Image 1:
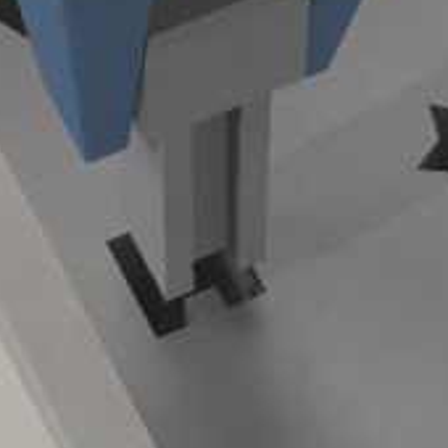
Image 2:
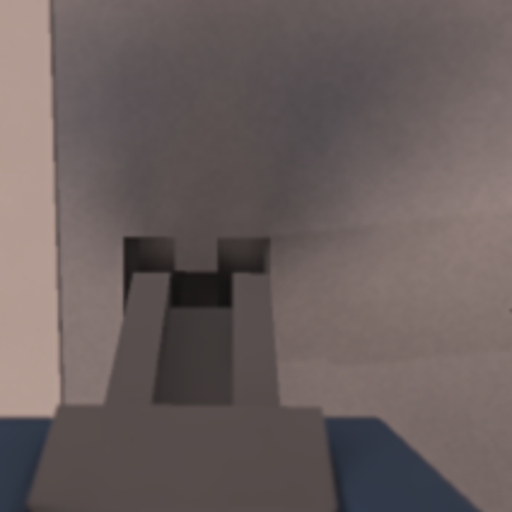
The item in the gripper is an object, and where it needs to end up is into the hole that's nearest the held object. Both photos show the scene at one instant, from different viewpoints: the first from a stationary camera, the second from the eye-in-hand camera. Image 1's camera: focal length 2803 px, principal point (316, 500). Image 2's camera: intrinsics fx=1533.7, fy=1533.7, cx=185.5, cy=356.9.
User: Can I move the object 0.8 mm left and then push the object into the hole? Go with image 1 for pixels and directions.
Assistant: Yes. It's already straight, so go ahead.

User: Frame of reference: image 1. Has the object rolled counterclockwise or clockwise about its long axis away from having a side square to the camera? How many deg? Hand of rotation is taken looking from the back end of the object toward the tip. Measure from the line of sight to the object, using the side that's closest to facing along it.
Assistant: 24.8 degrees counterclockwise
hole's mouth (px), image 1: (186, 266)
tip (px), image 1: (192, 237)
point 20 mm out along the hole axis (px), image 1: (184, 179)
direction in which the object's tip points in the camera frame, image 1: [-0.03, 0.40, 0.92]
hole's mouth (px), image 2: (196, 308)
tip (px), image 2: (201, 337)
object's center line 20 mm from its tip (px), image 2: (196, 417)
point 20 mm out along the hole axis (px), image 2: (190, 379)
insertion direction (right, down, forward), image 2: [0.03, -0.32, 0.95]
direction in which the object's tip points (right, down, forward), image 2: [0.03, -0.32, 0.95]
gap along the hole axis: 7.4 mm
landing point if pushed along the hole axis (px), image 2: (202, 313)
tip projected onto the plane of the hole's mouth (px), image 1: (192, 268)
